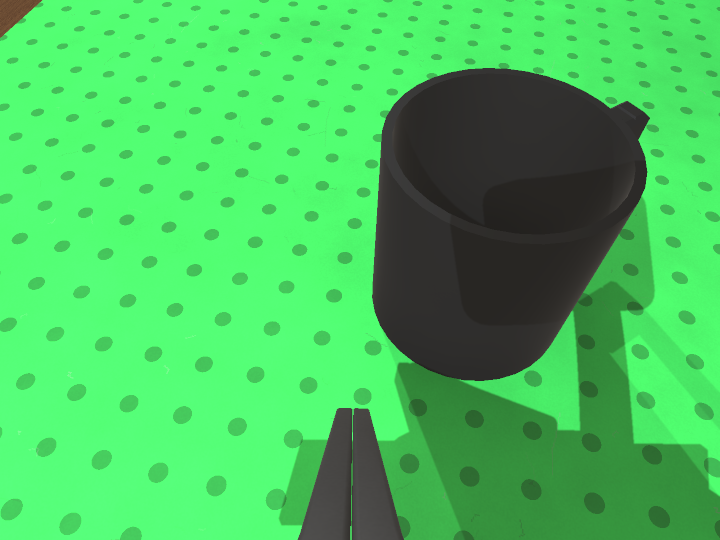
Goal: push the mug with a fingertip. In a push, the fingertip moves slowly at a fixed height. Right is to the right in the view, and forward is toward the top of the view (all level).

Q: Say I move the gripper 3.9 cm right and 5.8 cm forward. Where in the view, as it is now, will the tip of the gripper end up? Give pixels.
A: (469, 252)

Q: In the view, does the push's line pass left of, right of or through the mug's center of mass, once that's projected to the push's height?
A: Through it

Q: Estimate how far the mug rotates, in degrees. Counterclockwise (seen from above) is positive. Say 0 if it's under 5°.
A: 0
